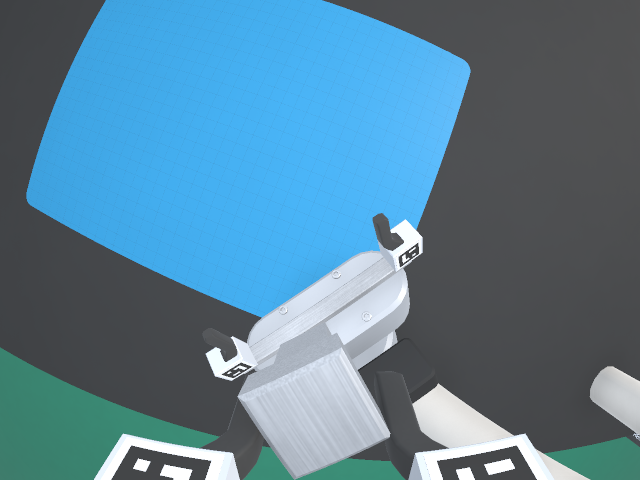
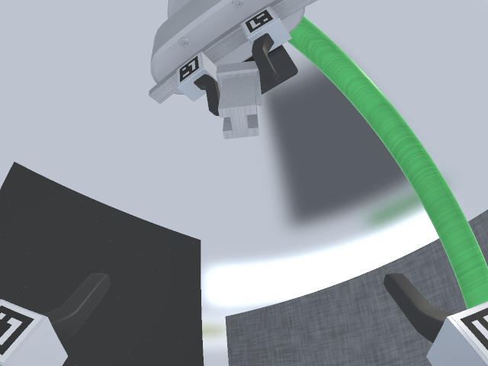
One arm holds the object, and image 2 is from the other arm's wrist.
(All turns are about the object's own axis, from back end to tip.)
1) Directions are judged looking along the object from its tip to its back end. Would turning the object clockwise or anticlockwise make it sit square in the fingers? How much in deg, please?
Anticlockwise, 28°
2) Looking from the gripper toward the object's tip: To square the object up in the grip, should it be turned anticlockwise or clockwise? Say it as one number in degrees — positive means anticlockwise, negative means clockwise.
-28
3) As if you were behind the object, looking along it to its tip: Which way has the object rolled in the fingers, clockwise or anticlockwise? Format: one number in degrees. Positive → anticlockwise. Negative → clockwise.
+28
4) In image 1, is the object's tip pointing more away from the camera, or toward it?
Away
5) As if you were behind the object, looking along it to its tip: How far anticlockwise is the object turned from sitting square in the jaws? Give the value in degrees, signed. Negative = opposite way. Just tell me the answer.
+28
